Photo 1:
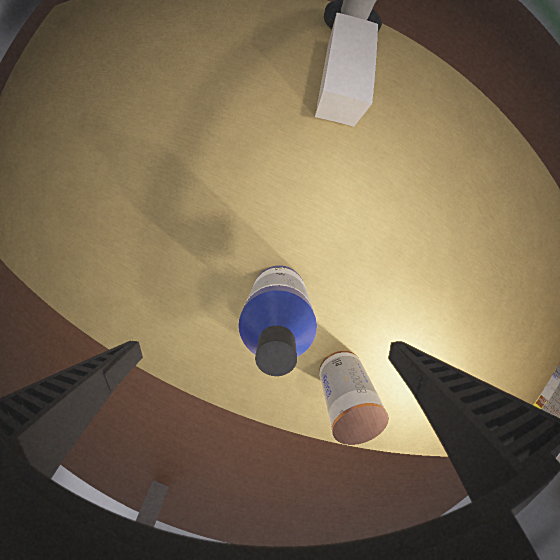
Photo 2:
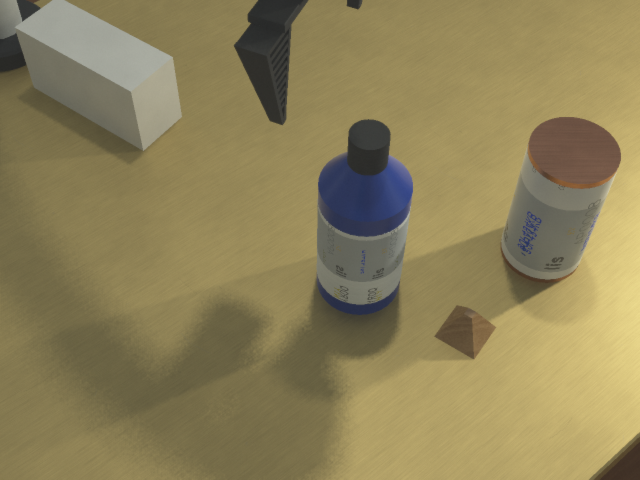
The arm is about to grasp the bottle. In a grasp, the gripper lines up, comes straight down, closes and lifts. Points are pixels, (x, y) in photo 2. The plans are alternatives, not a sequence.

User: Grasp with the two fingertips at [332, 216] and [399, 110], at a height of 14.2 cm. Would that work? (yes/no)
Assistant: yes

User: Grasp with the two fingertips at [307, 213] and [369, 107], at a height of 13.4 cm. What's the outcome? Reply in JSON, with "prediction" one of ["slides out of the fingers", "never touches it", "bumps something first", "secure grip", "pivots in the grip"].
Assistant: {"prediction": "slides out of the fingers"}

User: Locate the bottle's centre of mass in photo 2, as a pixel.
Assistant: [362, 227]

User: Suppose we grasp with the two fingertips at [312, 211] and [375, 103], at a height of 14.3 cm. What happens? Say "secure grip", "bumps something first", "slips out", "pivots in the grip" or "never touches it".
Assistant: slips out

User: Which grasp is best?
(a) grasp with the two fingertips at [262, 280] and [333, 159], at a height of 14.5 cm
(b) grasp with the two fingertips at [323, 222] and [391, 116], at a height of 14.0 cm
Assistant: (b)

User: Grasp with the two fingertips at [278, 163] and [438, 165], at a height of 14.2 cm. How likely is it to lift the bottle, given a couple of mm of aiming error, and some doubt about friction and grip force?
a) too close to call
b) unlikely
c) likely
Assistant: c

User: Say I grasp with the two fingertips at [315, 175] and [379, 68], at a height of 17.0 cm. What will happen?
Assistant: The fingers miss it, and close on air.

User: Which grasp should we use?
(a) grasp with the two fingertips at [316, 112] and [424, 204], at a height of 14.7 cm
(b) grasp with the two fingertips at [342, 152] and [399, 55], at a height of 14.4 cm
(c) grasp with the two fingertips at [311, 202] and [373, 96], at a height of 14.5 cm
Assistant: (a)

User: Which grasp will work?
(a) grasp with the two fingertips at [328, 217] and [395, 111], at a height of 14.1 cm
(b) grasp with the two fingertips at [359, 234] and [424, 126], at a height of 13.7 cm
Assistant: (a)
